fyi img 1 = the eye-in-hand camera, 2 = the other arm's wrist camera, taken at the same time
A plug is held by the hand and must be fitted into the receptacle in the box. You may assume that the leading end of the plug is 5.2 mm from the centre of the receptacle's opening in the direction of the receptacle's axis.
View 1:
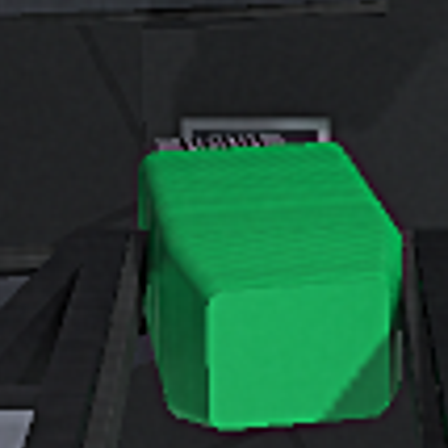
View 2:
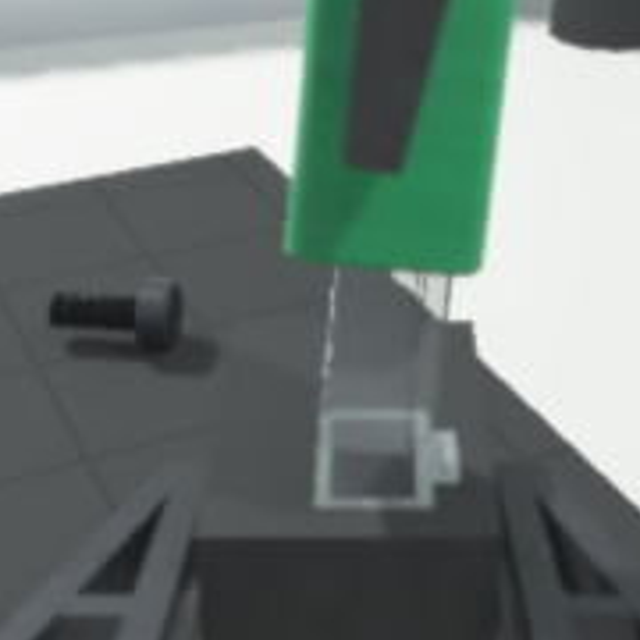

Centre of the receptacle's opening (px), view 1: [255, 165]
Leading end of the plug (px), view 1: [218, 169]
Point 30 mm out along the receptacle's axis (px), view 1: [249, 248]
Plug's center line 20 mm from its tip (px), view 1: [251, 244]
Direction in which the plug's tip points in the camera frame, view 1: [-0.18, -0.20, 0.96]
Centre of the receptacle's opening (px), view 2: [374, 456]
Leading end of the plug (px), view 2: [362, 424]
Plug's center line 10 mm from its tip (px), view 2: [375, 303]
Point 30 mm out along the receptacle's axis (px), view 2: [374, 112]
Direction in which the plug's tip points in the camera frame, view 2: [-0.10, 0.96, 0.24]
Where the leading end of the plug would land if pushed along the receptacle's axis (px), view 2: [363, 480]
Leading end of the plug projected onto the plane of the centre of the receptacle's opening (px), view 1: [220, 157]

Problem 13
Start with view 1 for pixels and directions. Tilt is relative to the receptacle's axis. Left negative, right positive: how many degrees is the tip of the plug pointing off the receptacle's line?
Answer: -10.1°

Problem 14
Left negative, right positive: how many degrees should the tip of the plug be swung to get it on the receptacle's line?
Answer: 10.1°

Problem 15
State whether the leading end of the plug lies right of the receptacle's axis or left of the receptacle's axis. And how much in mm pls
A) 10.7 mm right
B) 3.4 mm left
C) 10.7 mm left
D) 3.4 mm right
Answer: B

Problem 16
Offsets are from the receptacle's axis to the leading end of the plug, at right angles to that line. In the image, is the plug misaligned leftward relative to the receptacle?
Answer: Yes

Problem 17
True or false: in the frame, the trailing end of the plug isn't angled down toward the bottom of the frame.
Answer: False

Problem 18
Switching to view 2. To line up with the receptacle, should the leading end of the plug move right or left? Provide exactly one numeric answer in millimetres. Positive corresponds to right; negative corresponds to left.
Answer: +0.9

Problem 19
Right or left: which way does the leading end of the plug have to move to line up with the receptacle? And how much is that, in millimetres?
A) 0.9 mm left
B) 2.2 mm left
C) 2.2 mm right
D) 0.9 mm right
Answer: D
